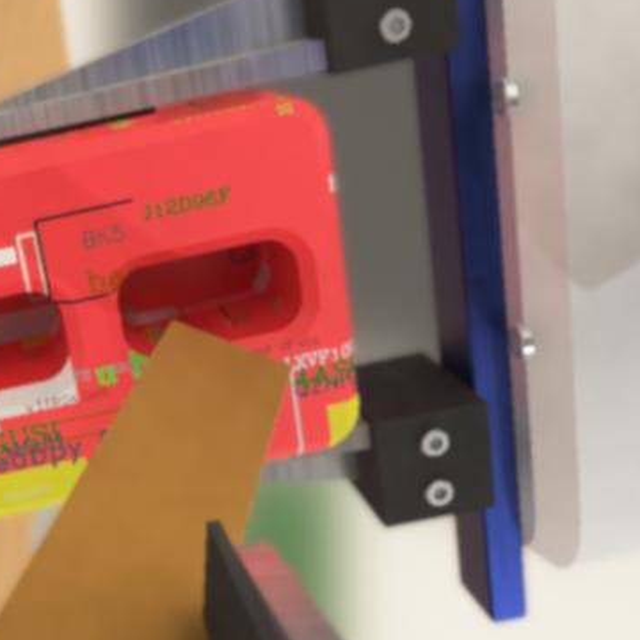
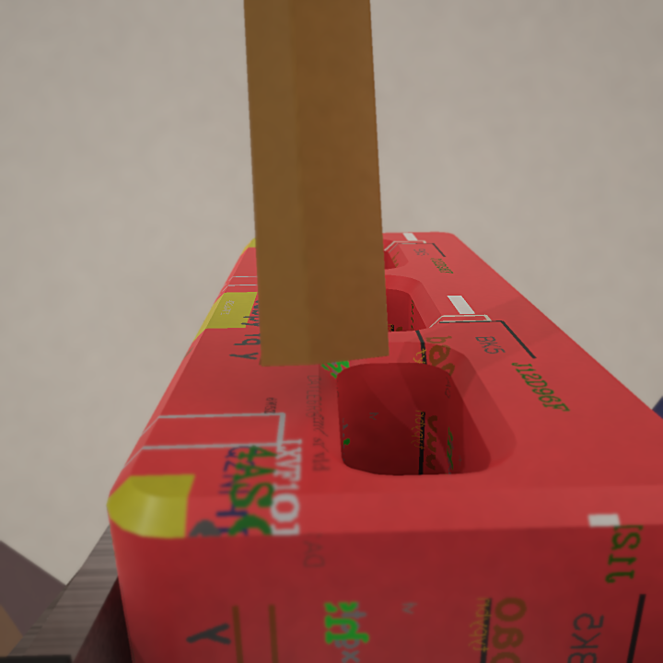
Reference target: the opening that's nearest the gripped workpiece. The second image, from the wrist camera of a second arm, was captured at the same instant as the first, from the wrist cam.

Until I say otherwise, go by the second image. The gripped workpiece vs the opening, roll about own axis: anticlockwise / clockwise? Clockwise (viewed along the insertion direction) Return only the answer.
clockwise
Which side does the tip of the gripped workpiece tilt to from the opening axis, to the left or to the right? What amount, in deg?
3° right
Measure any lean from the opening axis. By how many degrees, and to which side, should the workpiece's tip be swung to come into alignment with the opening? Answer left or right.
3 degrees, left
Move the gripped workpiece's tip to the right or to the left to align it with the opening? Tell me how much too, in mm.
6.8 mm right
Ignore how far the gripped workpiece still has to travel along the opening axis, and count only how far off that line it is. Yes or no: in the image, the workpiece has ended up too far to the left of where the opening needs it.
Yes
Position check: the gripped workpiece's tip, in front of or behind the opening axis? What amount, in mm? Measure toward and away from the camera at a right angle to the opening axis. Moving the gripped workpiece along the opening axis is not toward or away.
0.4 mm in front
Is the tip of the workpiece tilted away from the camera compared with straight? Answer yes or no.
no
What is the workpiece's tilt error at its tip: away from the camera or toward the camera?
The tip is off by 21° toward the camera.
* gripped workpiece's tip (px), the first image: [225, 359]
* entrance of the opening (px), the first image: [212, 302]
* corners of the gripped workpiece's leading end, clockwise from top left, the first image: [171, 319], [293, 365], [278, 399], [159, 353]
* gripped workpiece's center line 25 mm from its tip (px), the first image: [190, 439]
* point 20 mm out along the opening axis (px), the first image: [245, 342]
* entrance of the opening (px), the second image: [403, 393]
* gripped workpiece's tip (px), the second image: [332, 360]
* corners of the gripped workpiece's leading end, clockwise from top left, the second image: [259, 366], [347, 357], [390, 355], [311, 364]
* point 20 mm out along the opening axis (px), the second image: [409, 180]
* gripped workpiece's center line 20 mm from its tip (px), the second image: [321, 149]
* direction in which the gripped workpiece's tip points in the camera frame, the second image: [0.05, 1.00, -0.02]
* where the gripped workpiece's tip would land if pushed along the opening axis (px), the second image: [332, 395]
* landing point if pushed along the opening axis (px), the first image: [219, 352]
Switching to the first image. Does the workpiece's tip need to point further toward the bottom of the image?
Yes
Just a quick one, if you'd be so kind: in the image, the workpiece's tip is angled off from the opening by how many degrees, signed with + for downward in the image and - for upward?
-6°
